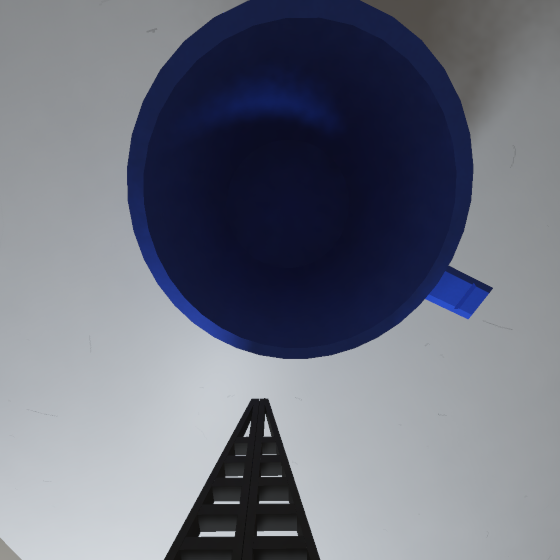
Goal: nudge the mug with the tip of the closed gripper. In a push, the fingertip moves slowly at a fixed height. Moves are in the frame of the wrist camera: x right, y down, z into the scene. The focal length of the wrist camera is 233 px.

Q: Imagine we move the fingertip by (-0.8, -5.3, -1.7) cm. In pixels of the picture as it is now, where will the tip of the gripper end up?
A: (230, 271)

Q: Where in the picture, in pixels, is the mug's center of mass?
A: (303, 216)

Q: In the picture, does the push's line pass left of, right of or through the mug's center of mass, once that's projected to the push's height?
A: Left of it

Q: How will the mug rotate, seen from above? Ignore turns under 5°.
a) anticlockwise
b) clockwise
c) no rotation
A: b

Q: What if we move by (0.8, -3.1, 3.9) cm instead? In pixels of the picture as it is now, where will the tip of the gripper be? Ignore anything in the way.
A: (279, 313)
